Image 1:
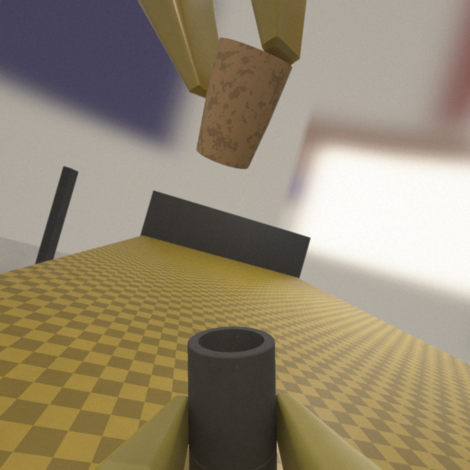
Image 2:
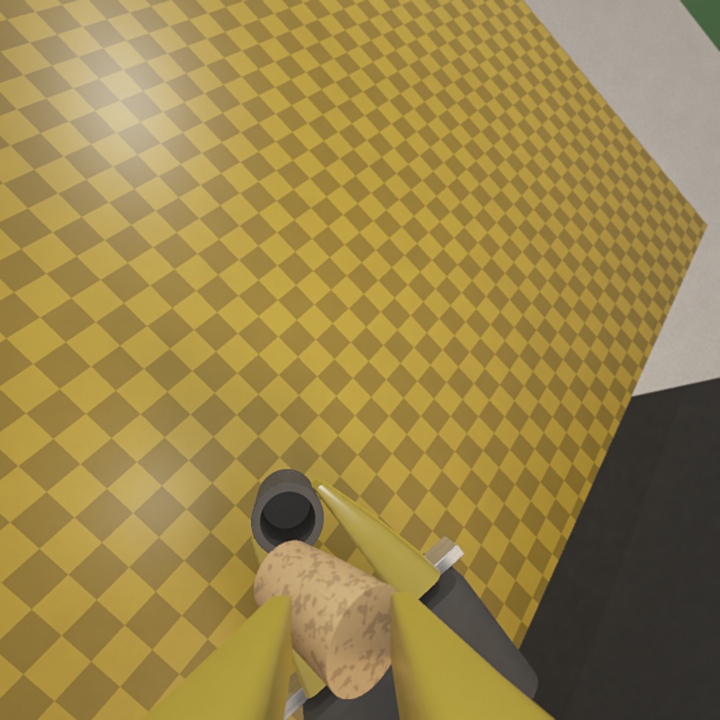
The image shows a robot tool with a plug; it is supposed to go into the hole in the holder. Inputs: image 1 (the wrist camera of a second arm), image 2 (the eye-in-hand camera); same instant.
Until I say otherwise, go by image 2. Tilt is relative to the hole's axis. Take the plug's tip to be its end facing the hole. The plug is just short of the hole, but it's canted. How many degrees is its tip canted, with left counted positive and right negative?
+32°
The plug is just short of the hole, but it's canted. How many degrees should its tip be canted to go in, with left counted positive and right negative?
-32°
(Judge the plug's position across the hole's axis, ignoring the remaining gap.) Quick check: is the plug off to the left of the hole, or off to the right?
It's off to the left.
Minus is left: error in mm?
-2.0 mm
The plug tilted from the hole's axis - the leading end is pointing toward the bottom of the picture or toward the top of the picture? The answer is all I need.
Up
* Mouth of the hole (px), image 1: [231, 339]
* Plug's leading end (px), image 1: [222, 157]
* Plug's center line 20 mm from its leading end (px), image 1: [241, 100]
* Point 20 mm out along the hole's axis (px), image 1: [230, 283]
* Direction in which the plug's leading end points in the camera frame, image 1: [-0.33, 0.84, 0.43]
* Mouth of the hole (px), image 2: [288, 519]
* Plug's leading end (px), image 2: [285, 576]
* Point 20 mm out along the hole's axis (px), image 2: [289, 532]
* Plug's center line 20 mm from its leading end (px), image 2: [330, 610]
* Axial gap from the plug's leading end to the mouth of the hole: 65.1 mm
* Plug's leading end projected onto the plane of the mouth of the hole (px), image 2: [283, 521]
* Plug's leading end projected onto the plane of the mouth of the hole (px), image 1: [225, 338]
